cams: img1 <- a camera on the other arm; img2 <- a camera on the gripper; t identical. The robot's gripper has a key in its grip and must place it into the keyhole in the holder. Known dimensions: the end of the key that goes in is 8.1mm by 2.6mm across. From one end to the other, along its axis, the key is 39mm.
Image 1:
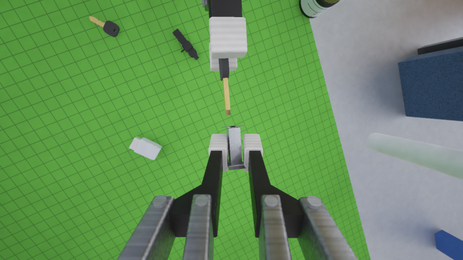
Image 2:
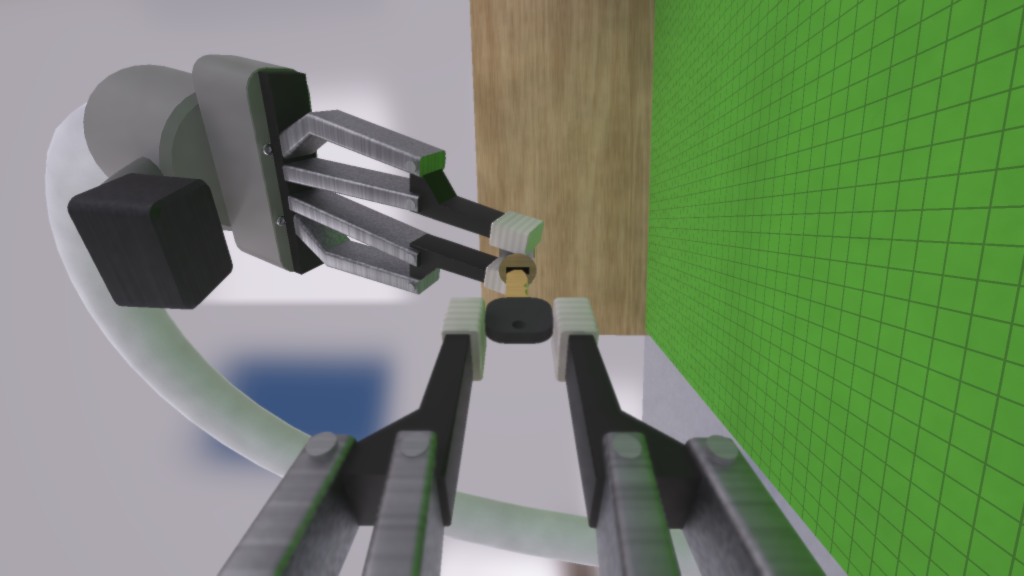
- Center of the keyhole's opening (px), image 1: (232, 126)
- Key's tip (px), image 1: (227, 115)
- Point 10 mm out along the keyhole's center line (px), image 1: (231, 109)
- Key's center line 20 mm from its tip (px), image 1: (224, 80)
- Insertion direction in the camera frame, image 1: [0.07, 0.99, 0.10]
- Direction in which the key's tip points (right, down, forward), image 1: [0.08, 0.99, 0.10]
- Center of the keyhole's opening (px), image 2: (517, 270)
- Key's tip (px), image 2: (518, 273)
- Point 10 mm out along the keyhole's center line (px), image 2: (517, 283)
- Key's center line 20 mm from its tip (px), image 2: (518, 301)
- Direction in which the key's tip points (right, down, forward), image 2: [0.01, -0.47, 0.88]
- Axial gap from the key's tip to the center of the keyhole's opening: 7 mm
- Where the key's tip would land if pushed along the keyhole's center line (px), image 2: (518, 264)
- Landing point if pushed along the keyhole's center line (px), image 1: (228, 126)
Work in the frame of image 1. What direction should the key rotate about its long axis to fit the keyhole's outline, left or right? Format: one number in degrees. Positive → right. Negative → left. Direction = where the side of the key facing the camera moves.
0
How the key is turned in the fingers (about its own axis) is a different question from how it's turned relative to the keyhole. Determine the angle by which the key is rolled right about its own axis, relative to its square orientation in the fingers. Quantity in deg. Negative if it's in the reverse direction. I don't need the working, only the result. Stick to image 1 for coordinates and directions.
0
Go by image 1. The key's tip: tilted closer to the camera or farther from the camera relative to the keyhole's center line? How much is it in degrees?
0°
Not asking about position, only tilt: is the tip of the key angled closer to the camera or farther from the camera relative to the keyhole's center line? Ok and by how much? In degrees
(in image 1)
0°
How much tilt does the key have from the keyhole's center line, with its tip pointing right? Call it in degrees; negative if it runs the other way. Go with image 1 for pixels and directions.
1
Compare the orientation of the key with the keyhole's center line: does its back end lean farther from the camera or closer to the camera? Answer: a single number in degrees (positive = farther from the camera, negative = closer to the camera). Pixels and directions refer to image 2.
-1
